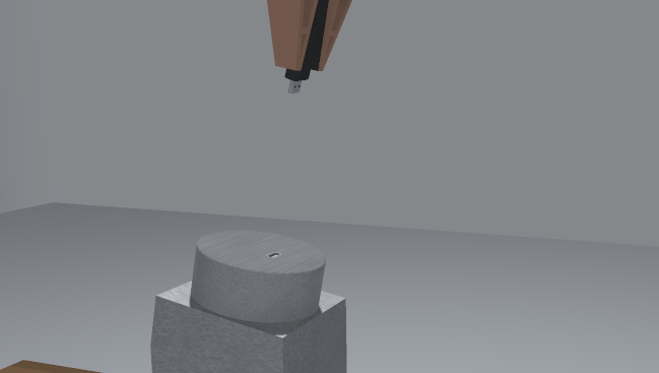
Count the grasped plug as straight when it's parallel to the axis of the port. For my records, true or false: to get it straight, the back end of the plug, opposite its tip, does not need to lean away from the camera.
False
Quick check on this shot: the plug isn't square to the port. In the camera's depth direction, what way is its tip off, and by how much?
Away from the camera, 8°
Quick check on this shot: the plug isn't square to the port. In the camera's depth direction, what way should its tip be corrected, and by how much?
Toward the camera, 8°
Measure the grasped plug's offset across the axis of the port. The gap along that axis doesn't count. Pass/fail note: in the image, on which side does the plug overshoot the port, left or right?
Left
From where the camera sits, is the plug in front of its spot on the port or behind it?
in front
